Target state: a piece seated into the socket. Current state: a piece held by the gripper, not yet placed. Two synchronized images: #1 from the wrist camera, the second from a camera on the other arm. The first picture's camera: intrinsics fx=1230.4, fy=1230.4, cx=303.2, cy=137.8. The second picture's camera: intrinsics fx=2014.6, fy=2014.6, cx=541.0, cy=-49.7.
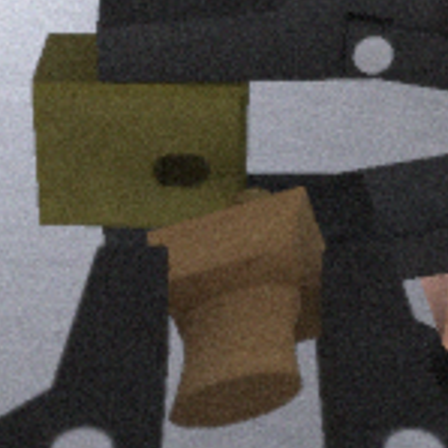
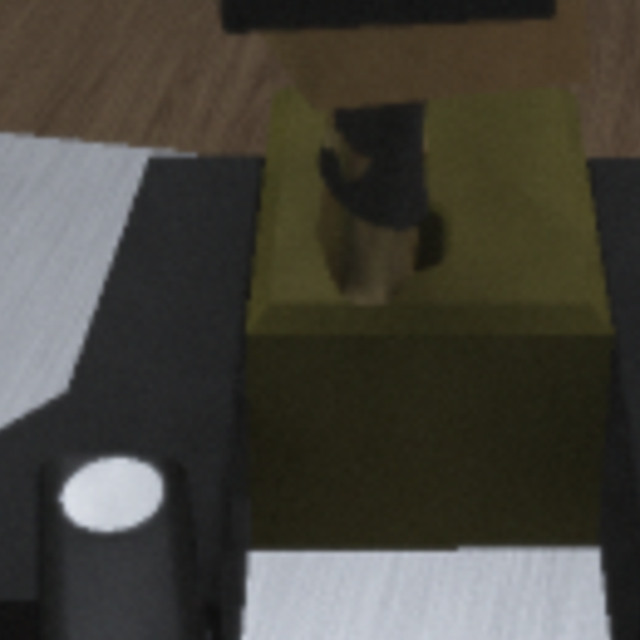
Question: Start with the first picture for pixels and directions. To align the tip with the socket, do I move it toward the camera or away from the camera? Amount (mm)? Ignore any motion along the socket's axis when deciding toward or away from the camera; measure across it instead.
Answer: Toward, 2.2 mm
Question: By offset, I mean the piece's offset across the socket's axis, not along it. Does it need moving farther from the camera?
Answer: No.
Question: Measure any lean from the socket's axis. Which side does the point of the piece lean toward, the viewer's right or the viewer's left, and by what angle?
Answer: The viewer's right, 3°
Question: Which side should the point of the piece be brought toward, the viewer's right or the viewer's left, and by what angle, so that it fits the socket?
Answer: The viewer's left, 3°
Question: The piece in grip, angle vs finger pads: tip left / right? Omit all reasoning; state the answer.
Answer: Right
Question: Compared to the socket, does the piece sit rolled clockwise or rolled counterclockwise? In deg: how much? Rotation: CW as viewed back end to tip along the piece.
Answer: Counterclockwise, 21°
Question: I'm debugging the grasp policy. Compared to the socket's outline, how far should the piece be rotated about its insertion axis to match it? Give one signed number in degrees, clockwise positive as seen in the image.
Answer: 21°
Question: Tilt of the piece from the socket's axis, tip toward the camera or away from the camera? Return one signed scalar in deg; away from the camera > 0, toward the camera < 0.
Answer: 4
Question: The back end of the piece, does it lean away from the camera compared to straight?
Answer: No
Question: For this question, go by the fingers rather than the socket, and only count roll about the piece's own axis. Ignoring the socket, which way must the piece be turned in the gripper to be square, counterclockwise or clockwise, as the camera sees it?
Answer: It must be turned clockwise in the gripper.
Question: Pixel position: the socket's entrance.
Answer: (181, 172)
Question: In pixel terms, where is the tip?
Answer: (250, 201)
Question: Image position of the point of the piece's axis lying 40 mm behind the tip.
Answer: (235, 397)
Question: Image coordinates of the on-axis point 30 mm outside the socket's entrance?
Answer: (169, 320)
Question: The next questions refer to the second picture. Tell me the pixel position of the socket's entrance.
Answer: (406, 232)
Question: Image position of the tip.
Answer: (362, 280)
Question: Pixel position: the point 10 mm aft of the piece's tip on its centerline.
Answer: (379, 109)
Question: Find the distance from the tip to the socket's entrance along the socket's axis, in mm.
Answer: 2.6 mm
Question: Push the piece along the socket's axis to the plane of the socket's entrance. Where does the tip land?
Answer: (362, 321)
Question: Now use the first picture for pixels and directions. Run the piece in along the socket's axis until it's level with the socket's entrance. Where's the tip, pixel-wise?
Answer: (249, 190)
